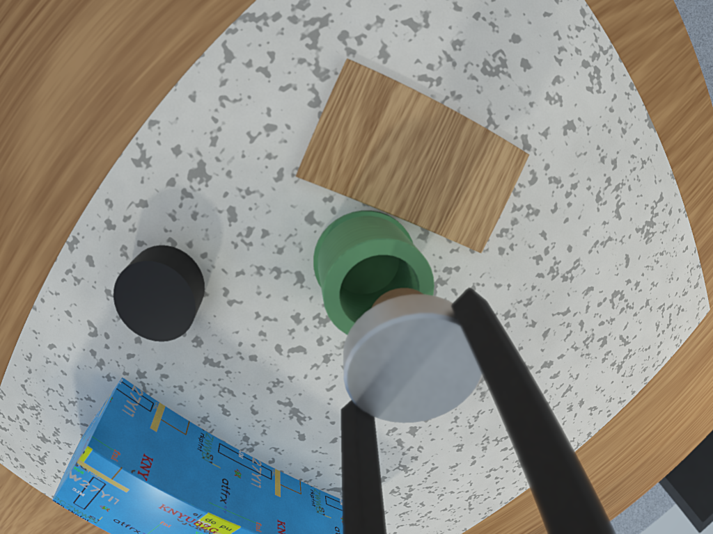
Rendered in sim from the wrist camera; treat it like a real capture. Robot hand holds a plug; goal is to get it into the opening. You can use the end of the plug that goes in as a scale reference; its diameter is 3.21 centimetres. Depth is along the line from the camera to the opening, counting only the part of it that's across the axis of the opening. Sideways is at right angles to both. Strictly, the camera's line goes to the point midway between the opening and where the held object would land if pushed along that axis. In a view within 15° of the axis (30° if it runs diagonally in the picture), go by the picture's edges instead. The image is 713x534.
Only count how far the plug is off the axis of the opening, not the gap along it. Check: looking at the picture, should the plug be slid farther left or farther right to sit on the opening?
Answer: Farther left
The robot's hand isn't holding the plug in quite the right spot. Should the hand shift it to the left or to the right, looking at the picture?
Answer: It should shift it to the left.
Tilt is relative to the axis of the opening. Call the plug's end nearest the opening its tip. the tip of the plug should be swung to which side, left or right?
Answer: left
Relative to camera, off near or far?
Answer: Far
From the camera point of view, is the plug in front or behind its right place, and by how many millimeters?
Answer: Behind, 7 mm
